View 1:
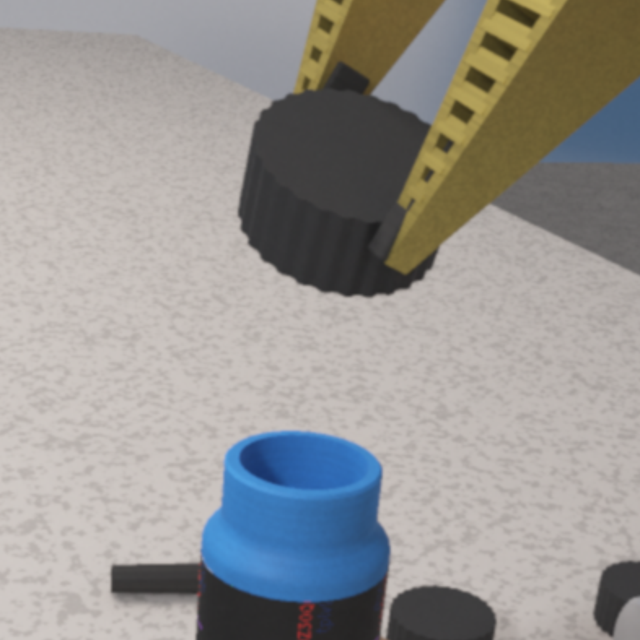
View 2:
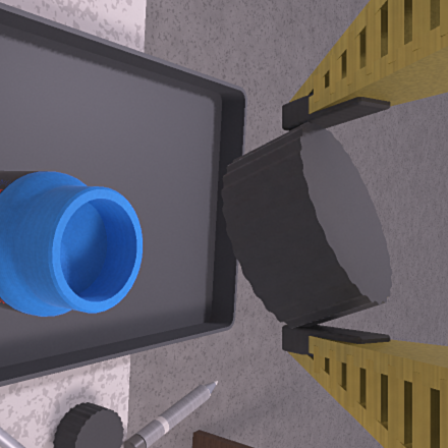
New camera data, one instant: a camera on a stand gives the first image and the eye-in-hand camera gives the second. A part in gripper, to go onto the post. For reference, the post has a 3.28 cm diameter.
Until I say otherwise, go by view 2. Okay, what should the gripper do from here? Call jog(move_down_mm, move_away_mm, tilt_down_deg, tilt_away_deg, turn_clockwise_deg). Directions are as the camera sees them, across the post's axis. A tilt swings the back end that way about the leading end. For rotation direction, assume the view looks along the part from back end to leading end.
jog(6.2, 0.1, 25, -2, 0)
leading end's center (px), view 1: (338, 227)
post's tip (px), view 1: (304, 461)
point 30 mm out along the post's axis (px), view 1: (317, 323)
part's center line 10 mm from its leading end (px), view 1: (350, 184)
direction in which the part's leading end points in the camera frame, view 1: [-0.25, 0.63, 0.73]
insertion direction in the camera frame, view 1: [-0.12, 0.90, 0.42]
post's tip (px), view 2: (101, 250)
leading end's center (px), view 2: (275, 241)
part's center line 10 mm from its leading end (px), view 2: (317, 224)
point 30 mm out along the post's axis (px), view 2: (192, 261)
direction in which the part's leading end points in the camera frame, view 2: [-0.80, 0.33, 0.50]
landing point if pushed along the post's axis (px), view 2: (103, 226)
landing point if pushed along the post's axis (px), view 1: (315, 473)
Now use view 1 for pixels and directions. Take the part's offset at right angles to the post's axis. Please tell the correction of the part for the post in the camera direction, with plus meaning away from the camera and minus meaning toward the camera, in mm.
+5.7 mm
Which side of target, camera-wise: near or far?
Near.
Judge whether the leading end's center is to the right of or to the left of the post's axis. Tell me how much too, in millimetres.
2.5 mm right
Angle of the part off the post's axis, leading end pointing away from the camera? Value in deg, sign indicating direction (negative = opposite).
+24
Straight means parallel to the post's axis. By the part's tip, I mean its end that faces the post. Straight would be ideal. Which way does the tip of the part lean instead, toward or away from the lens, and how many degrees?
Away from the lens, 24°
